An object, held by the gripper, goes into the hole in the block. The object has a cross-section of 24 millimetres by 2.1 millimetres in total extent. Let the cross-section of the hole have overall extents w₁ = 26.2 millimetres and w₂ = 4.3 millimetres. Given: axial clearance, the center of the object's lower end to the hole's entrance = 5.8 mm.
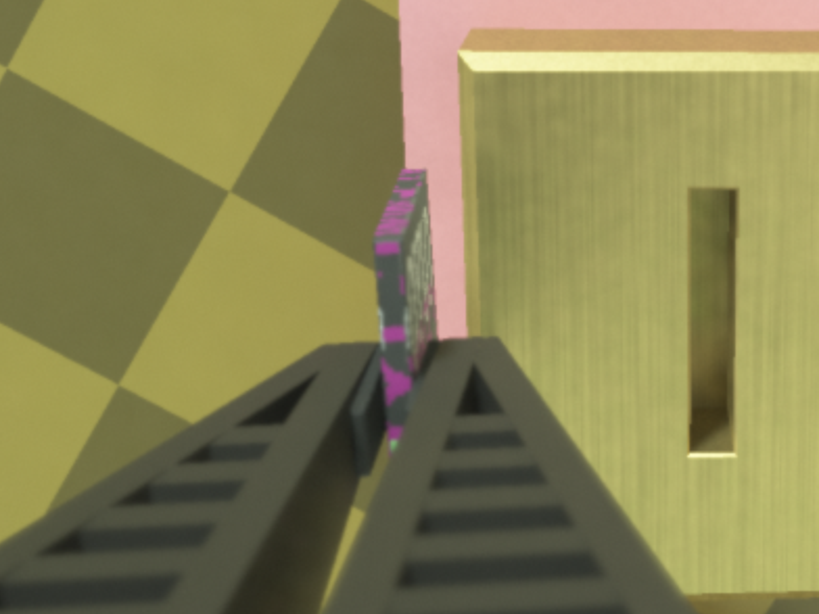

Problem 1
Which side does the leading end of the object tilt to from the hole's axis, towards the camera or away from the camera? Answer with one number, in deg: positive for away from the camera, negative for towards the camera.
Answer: 4
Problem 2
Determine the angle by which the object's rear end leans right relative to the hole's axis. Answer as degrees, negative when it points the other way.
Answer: 3
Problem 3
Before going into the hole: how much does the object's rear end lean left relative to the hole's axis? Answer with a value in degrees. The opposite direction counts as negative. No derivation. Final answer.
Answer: -3
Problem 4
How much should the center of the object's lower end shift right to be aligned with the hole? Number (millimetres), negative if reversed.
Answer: 26.4
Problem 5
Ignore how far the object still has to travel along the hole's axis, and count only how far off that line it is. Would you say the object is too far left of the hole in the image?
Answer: Yes
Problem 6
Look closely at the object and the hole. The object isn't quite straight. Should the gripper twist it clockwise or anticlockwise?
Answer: clockwise
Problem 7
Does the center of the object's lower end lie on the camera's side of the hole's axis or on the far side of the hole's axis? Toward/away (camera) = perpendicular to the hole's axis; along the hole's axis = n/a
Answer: camera's side
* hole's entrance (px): (712, 324)
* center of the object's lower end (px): (424, 301)
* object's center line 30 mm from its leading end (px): (401, 395)
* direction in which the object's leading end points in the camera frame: [-0.15, -0.20, 0.97]
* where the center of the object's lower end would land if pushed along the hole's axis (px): (430, 283)
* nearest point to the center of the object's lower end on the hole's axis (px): (715, 344)
